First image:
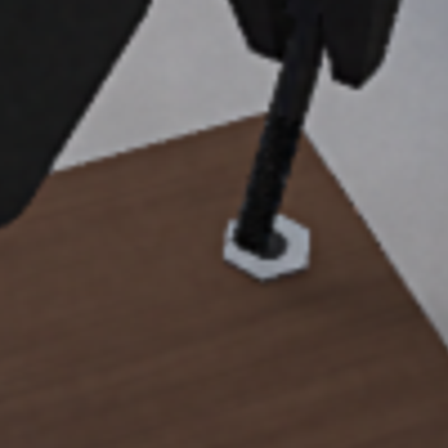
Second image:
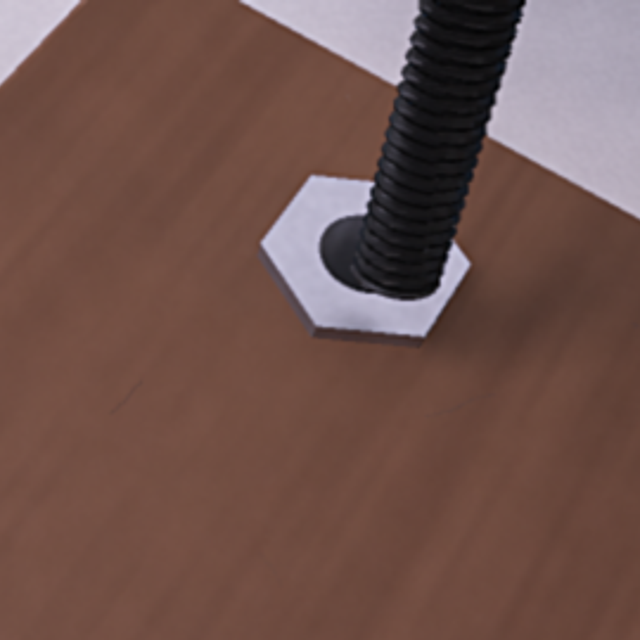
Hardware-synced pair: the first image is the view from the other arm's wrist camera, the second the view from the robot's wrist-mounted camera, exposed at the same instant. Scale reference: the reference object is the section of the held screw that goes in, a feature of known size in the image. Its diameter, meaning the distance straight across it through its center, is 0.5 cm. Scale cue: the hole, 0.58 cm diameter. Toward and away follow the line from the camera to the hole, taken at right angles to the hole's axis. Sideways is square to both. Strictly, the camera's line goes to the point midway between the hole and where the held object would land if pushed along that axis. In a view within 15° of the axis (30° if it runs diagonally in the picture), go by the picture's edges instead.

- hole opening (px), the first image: (267, 244)
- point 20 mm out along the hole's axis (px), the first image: (274, 133)
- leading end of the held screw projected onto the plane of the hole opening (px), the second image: (374, 321)
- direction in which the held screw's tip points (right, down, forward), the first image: [-0.18, 0.85, 0.49]
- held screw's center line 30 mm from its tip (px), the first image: (309, 35)
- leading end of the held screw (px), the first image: (249, 244)

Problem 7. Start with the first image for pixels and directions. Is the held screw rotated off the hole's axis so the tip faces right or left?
left

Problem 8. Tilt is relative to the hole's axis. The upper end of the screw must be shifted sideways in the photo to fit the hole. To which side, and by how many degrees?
Left, 11.3°
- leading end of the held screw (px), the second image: (394, 278)
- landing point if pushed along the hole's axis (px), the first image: (247, 265)

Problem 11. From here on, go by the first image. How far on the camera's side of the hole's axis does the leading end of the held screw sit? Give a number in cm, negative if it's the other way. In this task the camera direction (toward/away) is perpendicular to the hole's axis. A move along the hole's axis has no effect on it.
0.42

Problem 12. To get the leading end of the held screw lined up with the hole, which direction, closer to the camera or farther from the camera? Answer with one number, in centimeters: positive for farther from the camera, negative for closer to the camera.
0.42
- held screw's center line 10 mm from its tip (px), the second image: (444, 101)
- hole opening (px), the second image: (366, 253)

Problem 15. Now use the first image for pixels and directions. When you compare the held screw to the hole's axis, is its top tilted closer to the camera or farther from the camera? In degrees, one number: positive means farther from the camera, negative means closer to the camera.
18.4

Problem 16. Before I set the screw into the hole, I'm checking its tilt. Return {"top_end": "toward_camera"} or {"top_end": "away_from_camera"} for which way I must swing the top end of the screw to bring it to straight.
{"top_end": "toward_camera"}
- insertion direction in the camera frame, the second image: [-0.13, 0.41, 0.90]

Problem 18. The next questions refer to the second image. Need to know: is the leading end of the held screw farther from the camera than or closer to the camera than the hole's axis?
closer

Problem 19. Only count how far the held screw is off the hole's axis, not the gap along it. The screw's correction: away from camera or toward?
Away from the camera.

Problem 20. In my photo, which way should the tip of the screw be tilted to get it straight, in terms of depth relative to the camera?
Away from the camera
